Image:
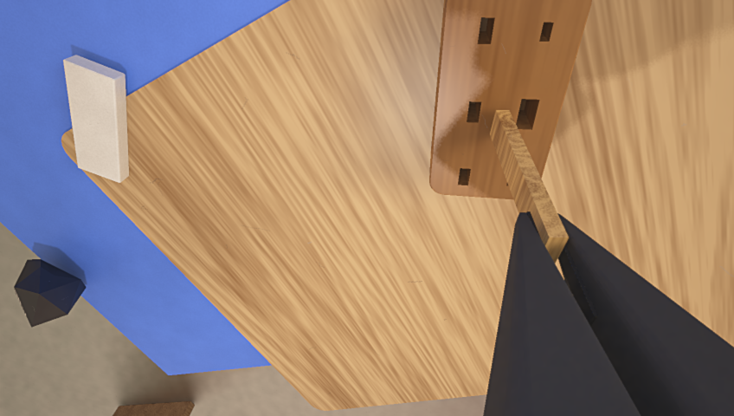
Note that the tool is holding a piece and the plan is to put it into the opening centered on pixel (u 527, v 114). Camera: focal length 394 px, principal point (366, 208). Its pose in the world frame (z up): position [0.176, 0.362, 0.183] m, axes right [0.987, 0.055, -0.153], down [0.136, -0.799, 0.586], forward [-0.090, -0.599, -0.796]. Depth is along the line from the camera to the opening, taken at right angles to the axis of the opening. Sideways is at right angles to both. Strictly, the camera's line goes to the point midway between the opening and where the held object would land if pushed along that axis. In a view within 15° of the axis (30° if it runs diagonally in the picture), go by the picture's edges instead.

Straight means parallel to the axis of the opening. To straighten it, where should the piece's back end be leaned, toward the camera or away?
It should be leaned toward the camera.
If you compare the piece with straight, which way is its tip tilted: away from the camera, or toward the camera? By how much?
Toward the camera, 10 degrees
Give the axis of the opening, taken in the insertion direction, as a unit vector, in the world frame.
[0.00, 0.00, -1.00]
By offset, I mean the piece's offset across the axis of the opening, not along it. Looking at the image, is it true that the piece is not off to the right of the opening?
Yes
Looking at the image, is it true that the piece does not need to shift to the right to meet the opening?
No
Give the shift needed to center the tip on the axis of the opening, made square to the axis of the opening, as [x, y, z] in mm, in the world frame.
[8.6, 3.0, 0.0]
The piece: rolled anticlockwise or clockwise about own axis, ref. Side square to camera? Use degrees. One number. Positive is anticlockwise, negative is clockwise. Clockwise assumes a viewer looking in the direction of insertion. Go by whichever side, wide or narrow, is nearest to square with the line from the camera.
-31
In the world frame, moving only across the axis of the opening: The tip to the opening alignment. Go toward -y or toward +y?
+y
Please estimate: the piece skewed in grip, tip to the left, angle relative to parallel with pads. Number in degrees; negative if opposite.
0
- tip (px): (499, 122)
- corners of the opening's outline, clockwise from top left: (521, 98), (539, 99), (532, 129), (514, 128)
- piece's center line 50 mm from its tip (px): (544, 231)
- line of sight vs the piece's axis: 35°
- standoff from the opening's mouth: 2.0 mm
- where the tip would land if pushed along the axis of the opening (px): (498, 120)
